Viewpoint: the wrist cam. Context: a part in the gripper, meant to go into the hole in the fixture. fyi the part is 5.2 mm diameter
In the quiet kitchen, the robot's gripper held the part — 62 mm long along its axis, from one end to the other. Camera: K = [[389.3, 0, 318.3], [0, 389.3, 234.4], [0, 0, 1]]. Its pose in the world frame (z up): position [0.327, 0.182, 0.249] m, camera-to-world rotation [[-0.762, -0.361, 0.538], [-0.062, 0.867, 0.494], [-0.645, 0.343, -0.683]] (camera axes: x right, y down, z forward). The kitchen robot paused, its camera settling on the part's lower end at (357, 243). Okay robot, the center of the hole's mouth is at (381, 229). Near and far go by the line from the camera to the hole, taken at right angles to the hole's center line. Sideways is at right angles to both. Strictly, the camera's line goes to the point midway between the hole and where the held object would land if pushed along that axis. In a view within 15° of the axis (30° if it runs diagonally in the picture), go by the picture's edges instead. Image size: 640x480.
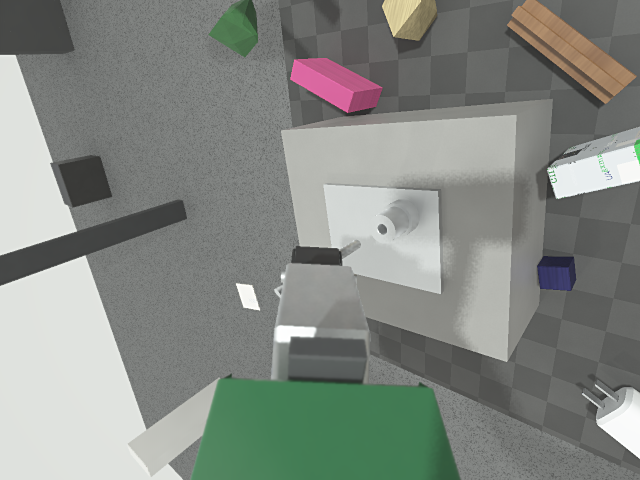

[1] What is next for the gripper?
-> It's lined up and straight, so push it straight in.

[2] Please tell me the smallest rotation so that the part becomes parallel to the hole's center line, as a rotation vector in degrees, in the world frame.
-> [0, 0, 0]

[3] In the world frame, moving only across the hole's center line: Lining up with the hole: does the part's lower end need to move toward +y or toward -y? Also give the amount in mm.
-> +y, 0.1 mm

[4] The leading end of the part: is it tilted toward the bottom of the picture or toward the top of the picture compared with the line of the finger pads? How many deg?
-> 0 degrees

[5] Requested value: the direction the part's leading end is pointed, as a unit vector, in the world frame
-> [0.00, 0.00, -1.00]
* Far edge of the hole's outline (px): (378, 231)
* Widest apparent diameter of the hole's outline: 11 px
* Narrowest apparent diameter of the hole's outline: 9 px
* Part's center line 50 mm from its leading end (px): (296, 282)
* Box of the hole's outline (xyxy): [377, 224, 386, 234]
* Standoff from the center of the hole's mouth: 24.6 mm
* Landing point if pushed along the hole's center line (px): (381, 229)
